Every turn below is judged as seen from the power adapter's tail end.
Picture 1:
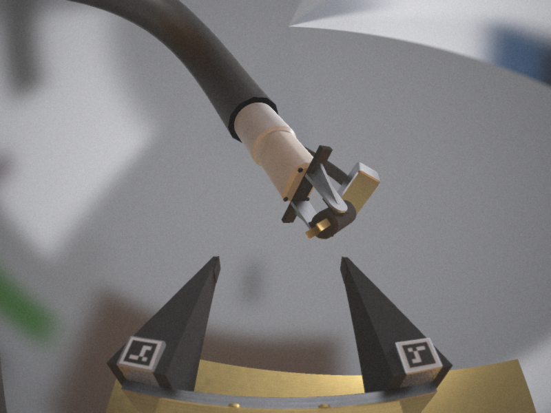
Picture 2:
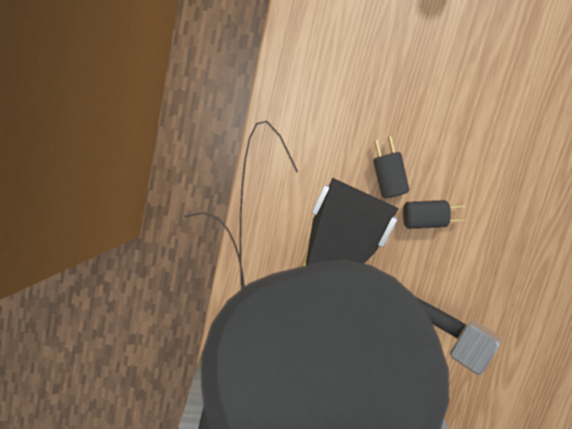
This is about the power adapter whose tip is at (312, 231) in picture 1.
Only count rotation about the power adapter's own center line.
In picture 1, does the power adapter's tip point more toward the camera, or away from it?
toward

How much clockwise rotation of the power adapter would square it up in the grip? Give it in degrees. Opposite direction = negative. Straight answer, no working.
+18
